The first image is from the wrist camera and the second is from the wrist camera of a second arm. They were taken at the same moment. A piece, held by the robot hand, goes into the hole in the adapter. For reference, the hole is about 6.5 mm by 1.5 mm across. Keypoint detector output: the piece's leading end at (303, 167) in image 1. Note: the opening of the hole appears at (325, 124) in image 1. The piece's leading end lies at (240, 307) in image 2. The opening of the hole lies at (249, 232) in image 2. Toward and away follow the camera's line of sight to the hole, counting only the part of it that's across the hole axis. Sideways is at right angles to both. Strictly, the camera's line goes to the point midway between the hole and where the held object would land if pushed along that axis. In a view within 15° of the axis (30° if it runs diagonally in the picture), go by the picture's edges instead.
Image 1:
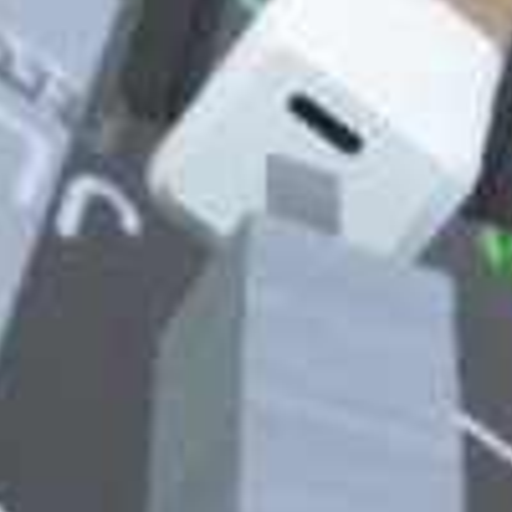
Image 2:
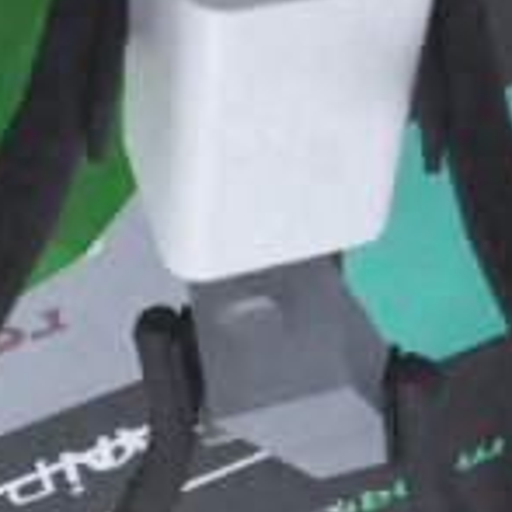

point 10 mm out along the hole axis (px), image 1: (307, 160)
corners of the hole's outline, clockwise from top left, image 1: (298, 92), (363, 142), (352, 156), (287, 107)
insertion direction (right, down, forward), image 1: [0.14, -0.37, 0.92]
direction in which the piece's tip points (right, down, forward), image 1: [0.01, -0.77, 0.64]
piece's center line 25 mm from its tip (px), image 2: (285, 348)
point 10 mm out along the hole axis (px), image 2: (241, 298)
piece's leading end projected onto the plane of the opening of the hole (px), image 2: (249, 231)
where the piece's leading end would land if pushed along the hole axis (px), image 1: (324, 125)
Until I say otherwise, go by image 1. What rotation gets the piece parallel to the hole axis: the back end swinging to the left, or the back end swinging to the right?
left
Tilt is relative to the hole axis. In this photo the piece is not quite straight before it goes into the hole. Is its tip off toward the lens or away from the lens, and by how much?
Toward the lens, 23°
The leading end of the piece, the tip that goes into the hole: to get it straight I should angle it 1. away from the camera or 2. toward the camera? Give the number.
1
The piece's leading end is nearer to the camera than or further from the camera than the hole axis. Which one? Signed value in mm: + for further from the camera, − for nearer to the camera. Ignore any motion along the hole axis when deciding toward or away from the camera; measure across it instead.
0.1
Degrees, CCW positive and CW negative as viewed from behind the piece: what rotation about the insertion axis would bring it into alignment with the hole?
-8°
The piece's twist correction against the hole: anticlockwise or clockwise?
The twist correction is clockwise.
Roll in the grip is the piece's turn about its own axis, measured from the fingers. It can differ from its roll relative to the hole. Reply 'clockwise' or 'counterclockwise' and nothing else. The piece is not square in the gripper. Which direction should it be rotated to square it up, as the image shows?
counterclockwise
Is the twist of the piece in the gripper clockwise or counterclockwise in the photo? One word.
clockwise
